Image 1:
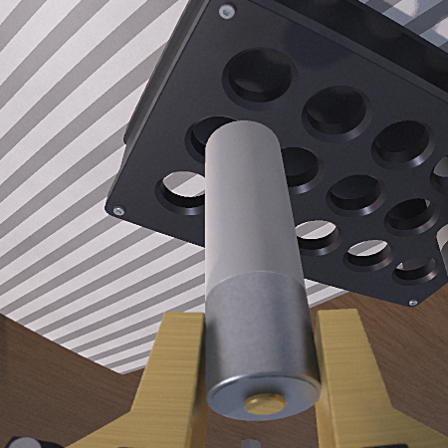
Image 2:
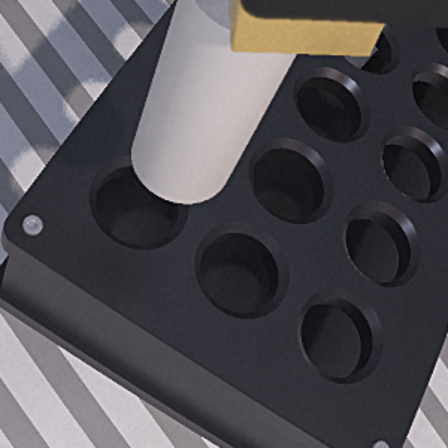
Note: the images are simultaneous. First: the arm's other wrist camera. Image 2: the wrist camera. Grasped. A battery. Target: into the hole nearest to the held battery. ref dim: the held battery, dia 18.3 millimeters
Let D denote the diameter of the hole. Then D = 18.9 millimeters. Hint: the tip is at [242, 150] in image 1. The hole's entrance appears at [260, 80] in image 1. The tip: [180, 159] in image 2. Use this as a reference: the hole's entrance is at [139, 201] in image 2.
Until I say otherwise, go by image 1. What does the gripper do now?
Tilt the battery's back end 4° left and 5° away from the camera, pivoting on its tip. Move the battery 5 mm right. Then slide it straight in.
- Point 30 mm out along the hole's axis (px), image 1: [262, 148]
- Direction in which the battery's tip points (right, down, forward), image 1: [-0.05, -0.57, 0.82]
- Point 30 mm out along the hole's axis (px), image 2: [179, 137]
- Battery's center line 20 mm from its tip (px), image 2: [207, 96]
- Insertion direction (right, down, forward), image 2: [-0.26, 0.34, 0.90]
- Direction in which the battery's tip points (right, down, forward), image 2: [-0.18, 0.41, 0.89]
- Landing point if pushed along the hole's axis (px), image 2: [139, 221]
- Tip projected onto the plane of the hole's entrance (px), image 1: [243, 80]
